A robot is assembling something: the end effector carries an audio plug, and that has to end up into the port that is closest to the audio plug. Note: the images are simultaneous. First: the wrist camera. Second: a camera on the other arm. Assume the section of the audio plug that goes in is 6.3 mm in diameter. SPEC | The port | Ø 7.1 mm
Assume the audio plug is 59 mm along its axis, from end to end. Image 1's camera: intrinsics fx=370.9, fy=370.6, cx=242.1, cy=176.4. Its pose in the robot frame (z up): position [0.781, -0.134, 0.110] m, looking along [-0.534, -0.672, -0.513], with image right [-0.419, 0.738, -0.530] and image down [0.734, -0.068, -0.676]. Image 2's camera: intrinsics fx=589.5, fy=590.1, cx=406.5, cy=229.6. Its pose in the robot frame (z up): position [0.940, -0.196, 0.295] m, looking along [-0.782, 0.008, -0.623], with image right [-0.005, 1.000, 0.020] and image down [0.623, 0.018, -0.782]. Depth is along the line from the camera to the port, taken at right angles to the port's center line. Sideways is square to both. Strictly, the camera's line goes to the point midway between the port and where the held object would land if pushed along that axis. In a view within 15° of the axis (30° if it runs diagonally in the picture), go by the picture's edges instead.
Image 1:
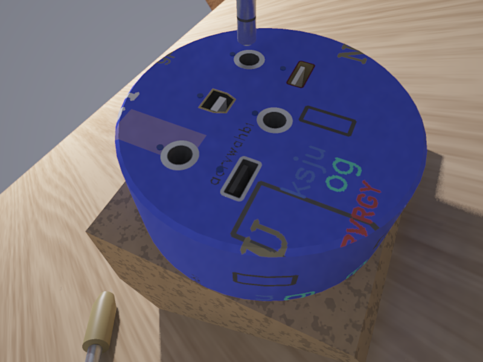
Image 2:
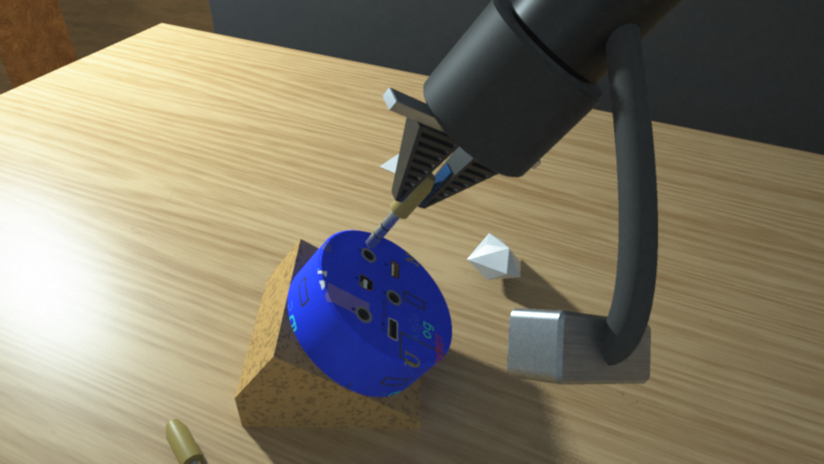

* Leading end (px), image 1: (246,42)
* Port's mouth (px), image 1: (249,59)
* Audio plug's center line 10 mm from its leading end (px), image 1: (246,14)
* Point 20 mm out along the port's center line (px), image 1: (250,2)
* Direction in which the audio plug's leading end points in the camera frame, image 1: [0.02, 0.60, 0.80]
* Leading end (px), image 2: (369,245)
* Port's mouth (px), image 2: (368,255)
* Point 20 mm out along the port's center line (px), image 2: (388,233)
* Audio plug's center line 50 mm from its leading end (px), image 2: (420,186)
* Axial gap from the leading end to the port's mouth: 4 mm
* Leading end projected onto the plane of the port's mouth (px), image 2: (365,249)
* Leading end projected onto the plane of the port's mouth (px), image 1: (246,52)
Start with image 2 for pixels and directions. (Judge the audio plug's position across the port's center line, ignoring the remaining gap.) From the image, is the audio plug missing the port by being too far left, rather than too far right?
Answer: Yes
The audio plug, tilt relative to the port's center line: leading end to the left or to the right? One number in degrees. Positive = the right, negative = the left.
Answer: 1
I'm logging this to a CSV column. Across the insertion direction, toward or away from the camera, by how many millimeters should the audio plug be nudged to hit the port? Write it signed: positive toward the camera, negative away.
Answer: 2
